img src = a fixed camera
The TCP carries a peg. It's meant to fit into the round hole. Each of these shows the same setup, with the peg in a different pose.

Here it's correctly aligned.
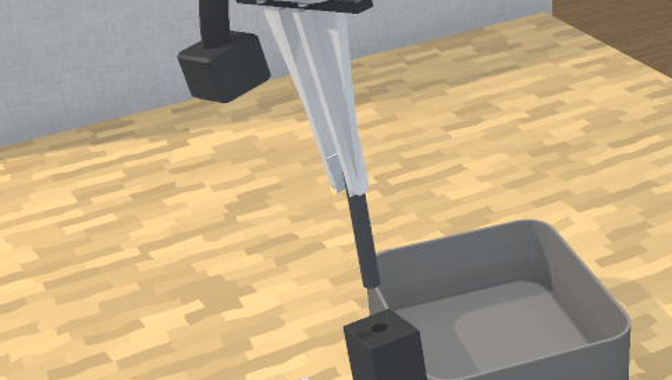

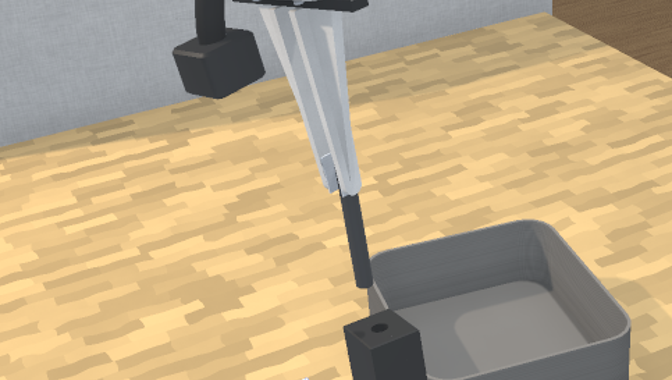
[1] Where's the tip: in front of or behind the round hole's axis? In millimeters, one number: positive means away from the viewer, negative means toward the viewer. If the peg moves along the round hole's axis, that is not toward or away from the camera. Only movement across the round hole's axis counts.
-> 0.7
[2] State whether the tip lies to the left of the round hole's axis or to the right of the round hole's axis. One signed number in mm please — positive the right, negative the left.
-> -3.8
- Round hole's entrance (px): (379, 327)

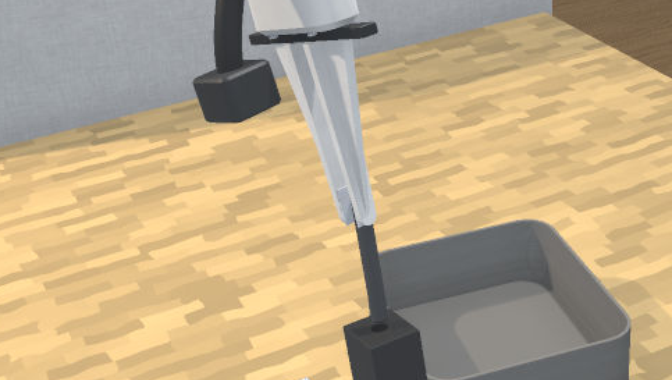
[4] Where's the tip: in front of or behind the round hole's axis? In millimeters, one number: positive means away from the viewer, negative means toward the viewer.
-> 1.0
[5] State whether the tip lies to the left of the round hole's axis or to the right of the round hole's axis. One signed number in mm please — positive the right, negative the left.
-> 1.5
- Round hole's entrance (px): (379, 327)

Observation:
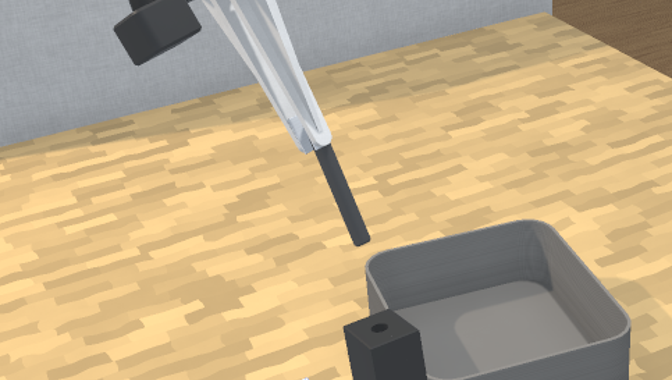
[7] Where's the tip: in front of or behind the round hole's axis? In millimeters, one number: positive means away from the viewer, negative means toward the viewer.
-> 3.4
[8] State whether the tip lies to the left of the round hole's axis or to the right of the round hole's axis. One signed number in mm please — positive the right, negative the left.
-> -0.7
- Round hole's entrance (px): (379, 327)

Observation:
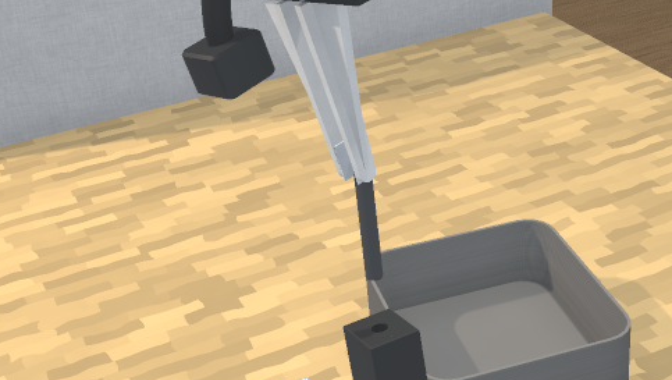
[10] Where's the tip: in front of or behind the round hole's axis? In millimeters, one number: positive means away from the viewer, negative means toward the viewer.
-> 1.7
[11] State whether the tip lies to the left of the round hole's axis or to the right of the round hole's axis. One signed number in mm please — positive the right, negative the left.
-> 2.1
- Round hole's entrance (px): (379, 327)

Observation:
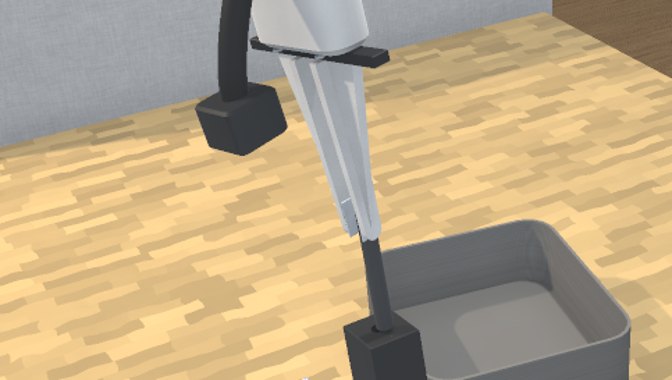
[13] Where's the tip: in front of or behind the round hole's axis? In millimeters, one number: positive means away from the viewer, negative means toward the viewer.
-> -4.7
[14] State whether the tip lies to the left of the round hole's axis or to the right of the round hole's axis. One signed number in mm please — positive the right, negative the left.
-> 3.3
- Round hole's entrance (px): (379, 327)

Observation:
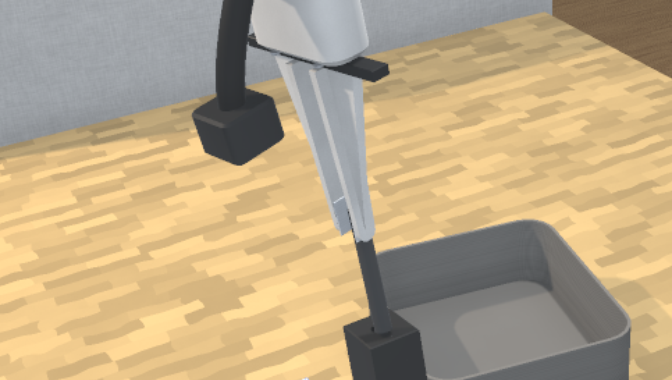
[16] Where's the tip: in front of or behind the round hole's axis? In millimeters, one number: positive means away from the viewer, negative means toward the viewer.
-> -8.3
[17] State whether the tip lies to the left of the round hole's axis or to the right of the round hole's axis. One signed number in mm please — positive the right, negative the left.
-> 2.1
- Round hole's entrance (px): (379, 327)

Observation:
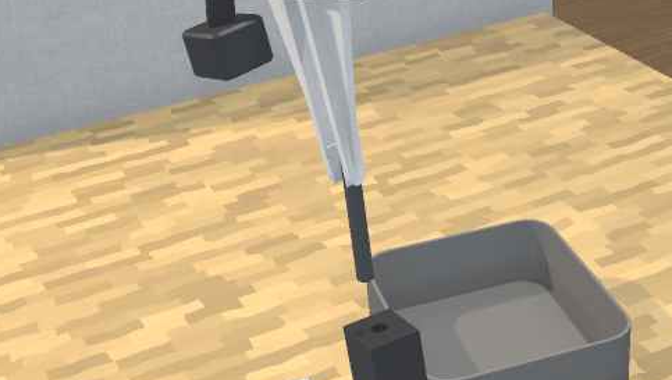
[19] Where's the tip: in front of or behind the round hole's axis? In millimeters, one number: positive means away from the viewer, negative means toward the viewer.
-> 3.2
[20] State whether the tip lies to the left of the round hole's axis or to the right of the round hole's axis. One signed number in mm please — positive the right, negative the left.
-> -2.9
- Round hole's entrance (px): (379, 327)
